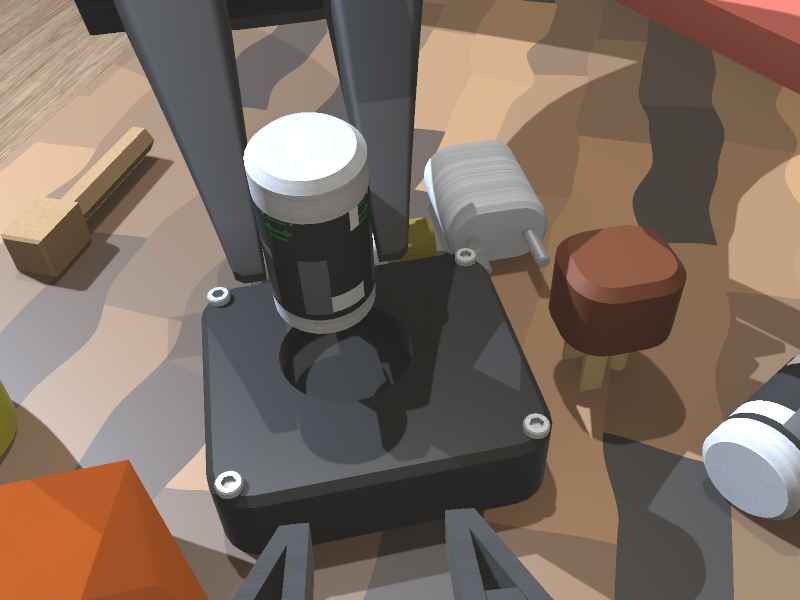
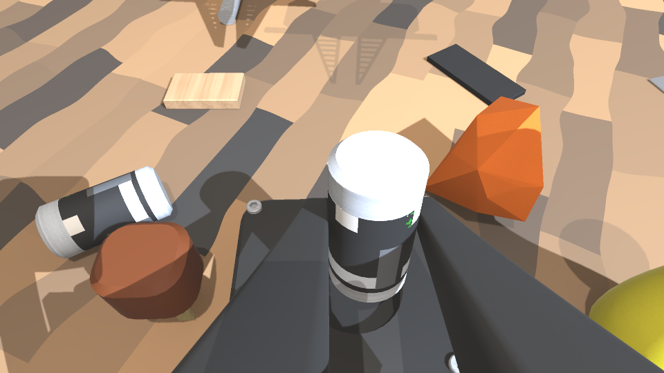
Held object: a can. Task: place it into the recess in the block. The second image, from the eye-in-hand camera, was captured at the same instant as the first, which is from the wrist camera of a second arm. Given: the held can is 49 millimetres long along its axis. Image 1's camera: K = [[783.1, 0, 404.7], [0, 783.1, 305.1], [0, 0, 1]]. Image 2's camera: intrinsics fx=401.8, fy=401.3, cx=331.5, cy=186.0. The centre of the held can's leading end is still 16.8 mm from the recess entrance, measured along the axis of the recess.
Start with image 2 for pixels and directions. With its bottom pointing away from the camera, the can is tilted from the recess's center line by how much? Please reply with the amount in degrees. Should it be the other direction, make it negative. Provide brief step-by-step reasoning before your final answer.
Bottom at (366, 271)
30 mm back along its center line: (373, 208)
If it were straight, that would be at (373, 221)
The difference has a component of 13.1 px further from the camera
At about 3.03 px/mm, that's 13.1 / 3.03 = 4.3 mm
Its tail end leans asin(4.3 / 30) = 8° that way, so its bottom points nearer to the camera
Final answer: -8

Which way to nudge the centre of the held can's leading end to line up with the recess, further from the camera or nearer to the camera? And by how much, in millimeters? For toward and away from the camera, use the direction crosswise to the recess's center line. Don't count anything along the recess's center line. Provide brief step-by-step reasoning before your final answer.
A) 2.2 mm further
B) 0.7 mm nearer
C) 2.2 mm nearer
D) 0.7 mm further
Image 2: bottom at (366, 271), recess at (354, 285)
Image 1: bottom at (325, 298), recess at (345, 350)
Let g be the gap along the axis, d the offset away from image 2's camera, and s the offset to the right in image 2
s ≈ 3.7 mm
In image 2 it looks 4.8 mm out along the axis: 0.41 g + 0.91 d - 0.03 s = 4.8
In image 1 it looks 13.5 mm out along the axis: 0.69 g - 0.72 d + 0.07 s = 13.5
Solving: g = 16.9 mm, d = -2.2 mm
Final answer: A
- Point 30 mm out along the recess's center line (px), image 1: (335, 262)
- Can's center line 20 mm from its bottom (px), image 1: (318, 243)
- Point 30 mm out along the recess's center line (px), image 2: (358, 244)
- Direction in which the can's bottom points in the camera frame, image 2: [0.00, 0.72, 0.69]
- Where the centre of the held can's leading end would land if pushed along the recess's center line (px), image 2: (364, 292)
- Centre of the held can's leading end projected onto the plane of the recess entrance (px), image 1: (332, 344)

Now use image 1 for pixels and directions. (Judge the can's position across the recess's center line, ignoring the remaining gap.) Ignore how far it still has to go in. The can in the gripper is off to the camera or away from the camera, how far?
Away from the camera, 2.6 mm.

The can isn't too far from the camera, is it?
Yes, it is.

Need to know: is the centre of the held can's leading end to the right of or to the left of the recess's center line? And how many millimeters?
3.4 mm left

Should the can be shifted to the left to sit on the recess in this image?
No
